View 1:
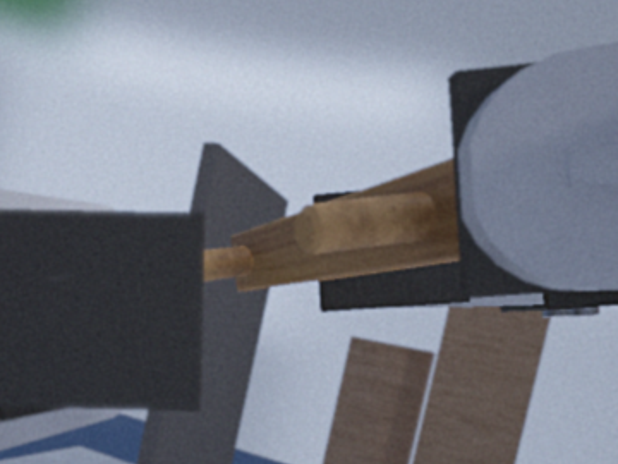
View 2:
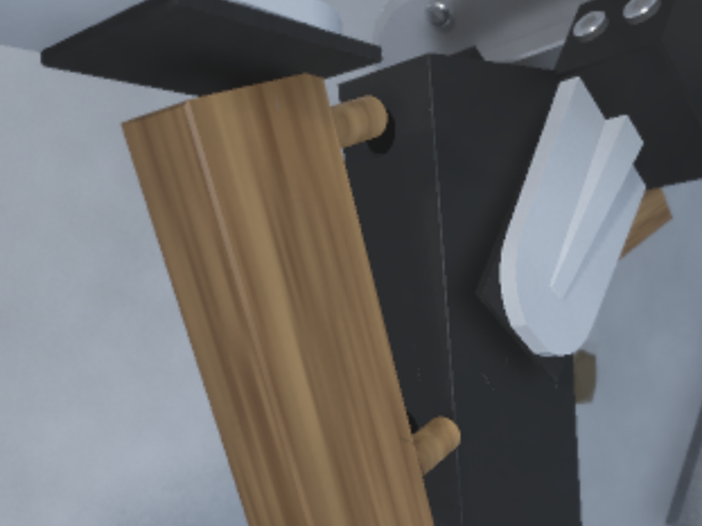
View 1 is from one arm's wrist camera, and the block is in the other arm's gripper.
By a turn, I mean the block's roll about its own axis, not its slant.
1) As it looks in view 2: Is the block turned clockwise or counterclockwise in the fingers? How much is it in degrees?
counterclockwise, 1.9°
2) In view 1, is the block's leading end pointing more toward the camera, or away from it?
toward
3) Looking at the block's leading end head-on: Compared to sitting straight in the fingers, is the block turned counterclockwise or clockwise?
clockwise
